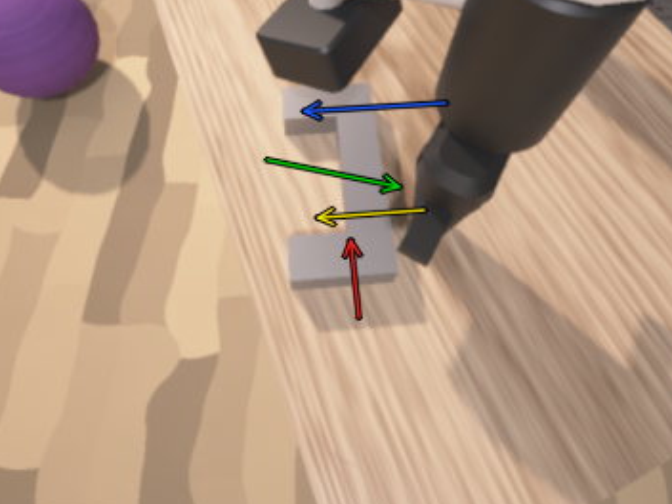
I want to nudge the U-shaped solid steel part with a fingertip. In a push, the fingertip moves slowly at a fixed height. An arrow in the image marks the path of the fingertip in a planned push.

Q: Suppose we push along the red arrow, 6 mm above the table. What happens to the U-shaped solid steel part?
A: It slides along with almost no turn.

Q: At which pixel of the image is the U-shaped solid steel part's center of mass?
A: (344, 177)

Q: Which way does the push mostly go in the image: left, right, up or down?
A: up

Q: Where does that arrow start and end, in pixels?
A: From (359, 317) to (350, 240)
